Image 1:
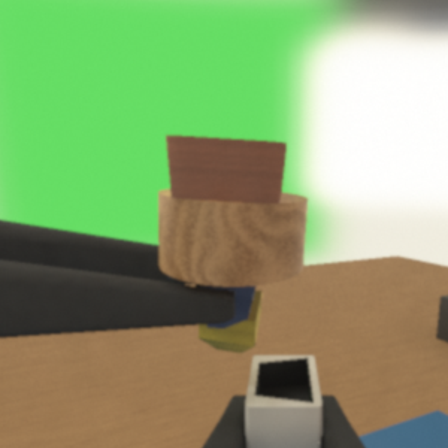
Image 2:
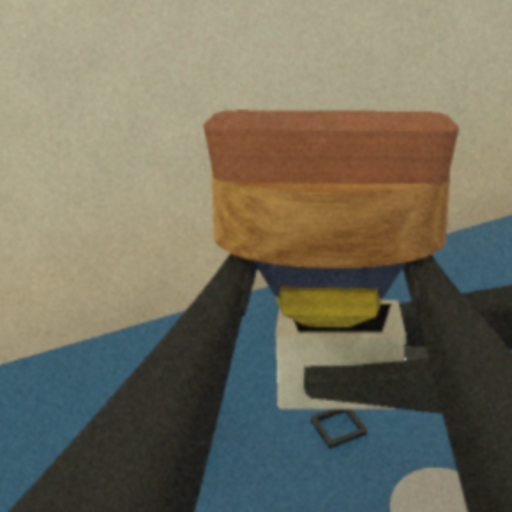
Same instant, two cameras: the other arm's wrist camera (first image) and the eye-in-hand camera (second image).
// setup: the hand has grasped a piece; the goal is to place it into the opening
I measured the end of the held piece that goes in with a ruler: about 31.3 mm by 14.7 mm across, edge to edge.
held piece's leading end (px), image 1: (231, 343)
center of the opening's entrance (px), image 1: (283, 377)
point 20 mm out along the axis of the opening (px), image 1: (283, 308)
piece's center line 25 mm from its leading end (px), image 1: (233, 255)
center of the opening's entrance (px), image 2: (339, 317)
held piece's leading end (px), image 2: (328, 319)
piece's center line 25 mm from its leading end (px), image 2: (329, 229)
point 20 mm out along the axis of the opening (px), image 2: (339, 255)
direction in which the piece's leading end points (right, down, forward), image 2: [0.00, 0.97, 0.26]
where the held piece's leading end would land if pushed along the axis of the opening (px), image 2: (328, 348)
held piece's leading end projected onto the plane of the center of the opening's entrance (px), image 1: (232, 373)
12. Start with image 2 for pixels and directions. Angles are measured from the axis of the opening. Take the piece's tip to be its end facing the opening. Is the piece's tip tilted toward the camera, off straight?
Yes.
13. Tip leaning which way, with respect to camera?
Toward the camera.
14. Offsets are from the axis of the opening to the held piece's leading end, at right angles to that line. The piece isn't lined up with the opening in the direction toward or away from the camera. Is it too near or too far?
Too near
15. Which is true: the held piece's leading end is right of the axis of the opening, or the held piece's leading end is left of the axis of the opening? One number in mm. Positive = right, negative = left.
-3.0
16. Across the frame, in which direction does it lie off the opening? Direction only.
left
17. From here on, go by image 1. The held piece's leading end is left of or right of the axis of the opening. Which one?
left
